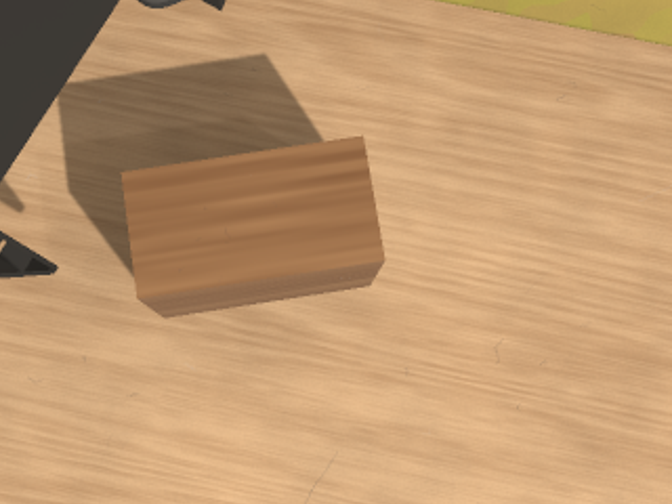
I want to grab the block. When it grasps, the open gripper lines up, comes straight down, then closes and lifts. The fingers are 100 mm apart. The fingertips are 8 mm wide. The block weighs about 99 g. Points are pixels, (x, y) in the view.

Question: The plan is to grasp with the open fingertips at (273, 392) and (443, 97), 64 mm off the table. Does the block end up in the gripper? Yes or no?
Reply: No
